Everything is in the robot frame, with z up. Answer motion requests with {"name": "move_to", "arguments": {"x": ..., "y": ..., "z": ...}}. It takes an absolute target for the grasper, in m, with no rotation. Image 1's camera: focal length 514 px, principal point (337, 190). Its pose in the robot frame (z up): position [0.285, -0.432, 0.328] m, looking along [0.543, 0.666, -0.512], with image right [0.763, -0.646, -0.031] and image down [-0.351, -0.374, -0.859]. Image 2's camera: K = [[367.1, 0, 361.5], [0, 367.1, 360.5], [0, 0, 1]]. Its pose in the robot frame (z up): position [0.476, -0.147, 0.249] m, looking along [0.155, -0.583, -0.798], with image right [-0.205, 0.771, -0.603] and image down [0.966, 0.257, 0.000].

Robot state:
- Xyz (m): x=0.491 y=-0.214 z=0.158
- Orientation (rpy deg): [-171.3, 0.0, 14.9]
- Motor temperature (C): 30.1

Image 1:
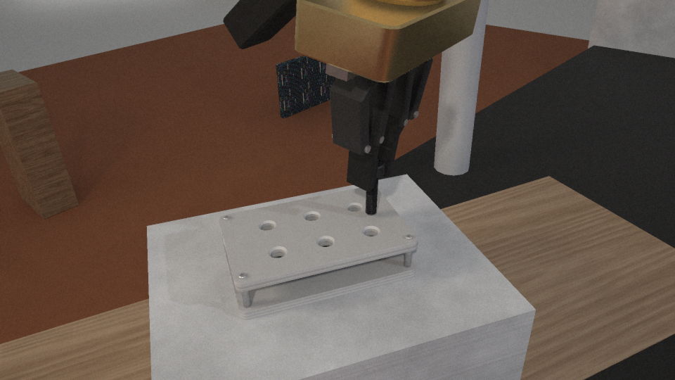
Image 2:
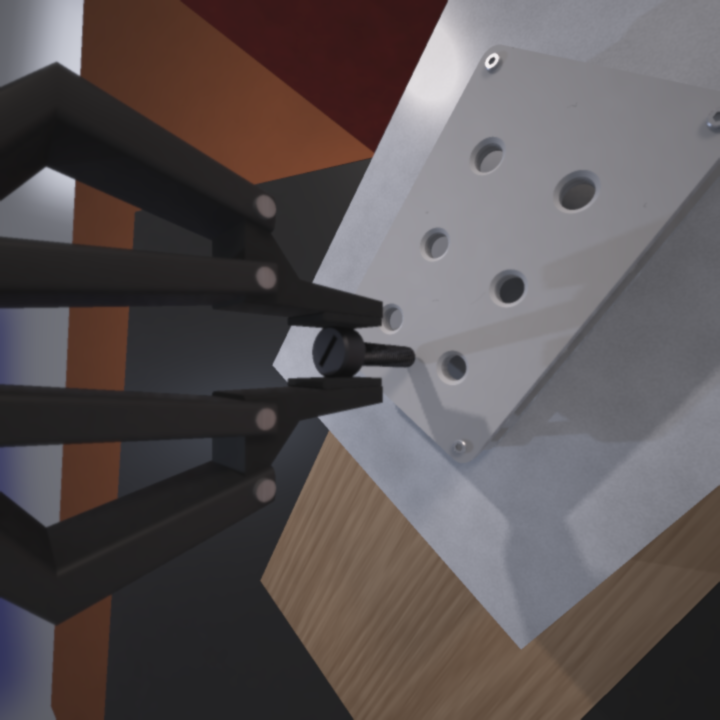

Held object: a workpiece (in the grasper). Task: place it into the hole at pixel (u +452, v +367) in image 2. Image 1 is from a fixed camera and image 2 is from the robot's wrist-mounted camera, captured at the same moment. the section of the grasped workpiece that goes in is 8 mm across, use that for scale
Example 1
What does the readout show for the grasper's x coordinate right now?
0.491

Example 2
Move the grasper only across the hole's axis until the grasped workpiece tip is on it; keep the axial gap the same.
{"name": "move_to", "arguments": {"x": 0.491, "y": -0.197, "z": 0.158}}
